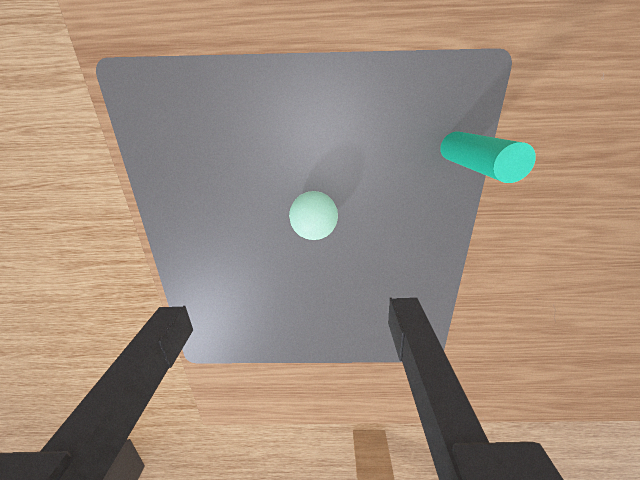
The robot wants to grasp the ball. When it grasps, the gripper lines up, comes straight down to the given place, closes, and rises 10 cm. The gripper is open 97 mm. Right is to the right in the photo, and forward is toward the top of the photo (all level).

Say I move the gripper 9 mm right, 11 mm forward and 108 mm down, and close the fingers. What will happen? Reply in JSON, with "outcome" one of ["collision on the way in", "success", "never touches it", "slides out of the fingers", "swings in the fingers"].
{"outcome": "success"}
